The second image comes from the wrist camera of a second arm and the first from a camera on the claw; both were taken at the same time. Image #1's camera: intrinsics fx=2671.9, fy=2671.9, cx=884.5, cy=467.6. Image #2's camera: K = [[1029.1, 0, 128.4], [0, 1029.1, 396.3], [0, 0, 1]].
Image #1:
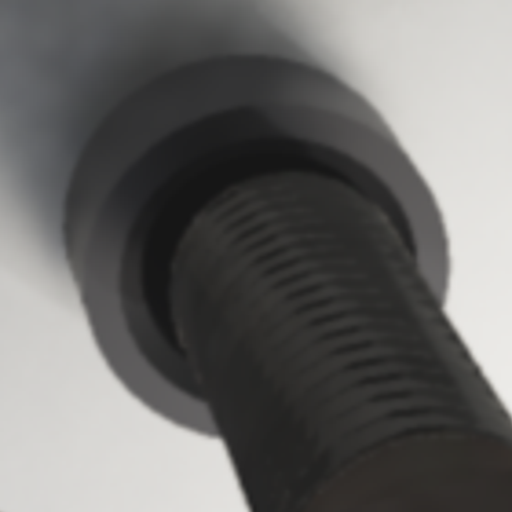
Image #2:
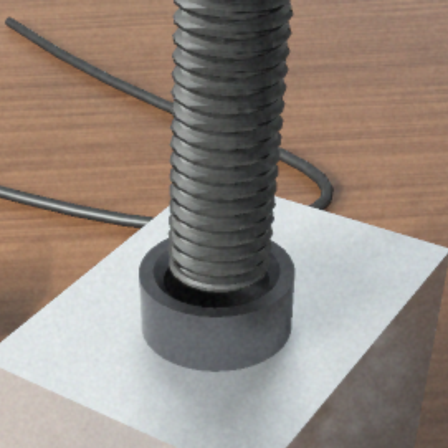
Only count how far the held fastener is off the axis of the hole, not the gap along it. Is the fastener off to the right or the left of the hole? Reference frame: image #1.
It's off to the right.

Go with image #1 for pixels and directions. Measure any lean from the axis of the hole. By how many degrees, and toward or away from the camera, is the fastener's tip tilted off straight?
3 degrees, away from the camera.
